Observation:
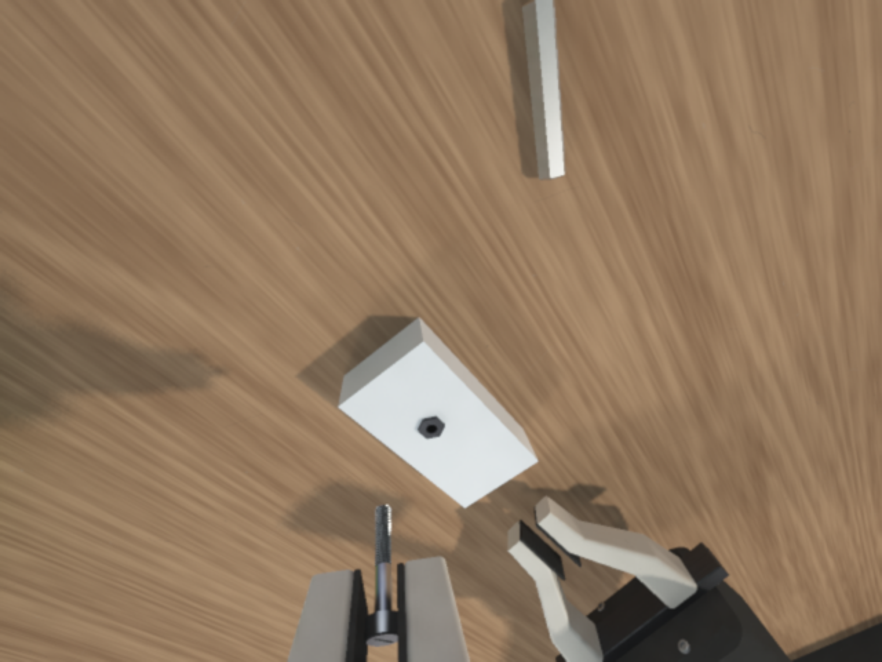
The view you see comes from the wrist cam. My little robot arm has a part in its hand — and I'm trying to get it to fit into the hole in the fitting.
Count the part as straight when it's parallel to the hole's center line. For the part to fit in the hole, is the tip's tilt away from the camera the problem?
No
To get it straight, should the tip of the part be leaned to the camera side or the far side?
Lean it 8.7° to the far side.
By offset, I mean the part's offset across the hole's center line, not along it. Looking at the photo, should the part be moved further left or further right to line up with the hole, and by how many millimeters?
Further right, 17 mm
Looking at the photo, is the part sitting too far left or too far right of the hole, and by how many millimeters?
Too far left, 17 mm
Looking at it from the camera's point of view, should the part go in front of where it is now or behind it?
behind
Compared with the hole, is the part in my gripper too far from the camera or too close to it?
It's too close to the camera.
